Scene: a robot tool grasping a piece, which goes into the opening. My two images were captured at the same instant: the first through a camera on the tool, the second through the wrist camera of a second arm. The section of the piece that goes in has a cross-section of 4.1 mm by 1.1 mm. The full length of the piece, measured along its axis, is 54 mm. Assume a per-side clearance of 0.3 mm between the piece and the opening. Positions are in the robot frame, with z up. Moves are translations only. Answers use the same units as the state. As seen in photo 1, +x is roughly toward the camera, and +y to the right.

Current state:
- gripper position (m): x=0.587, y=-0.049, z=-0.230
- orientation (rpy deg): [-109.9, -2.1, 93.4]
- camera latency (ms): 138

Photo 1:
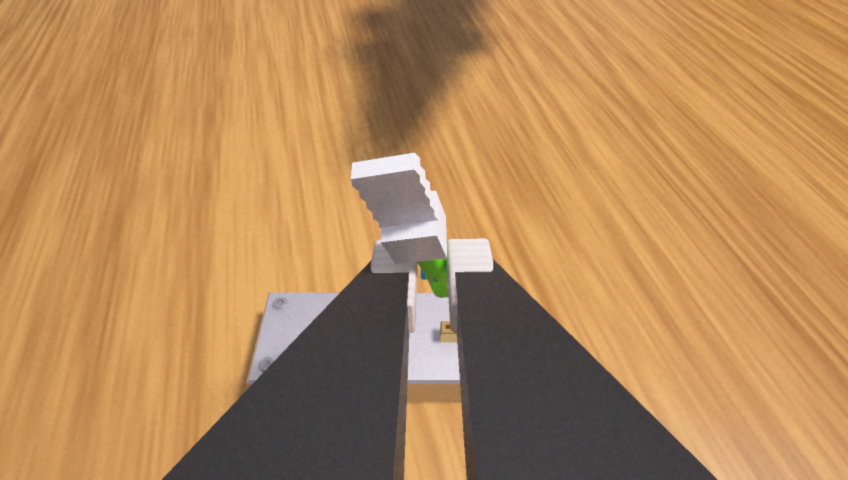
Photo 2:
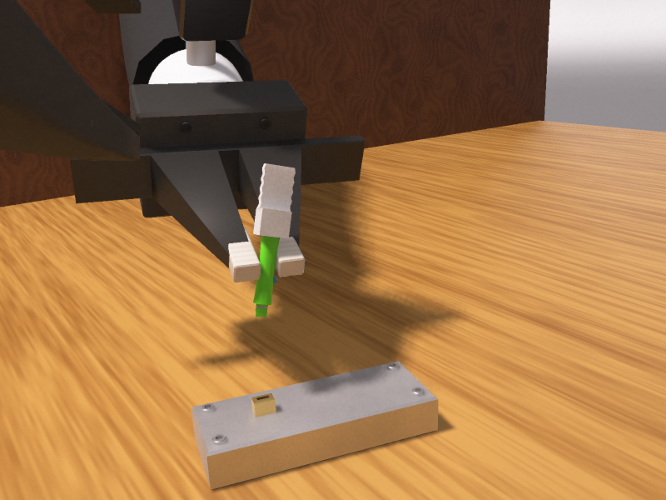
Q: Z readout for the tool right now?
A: -0.230 m
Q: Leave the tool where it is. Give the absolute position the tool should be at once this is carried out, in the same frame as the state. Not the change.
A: x=0.587, y=-0.049, z=-0.230
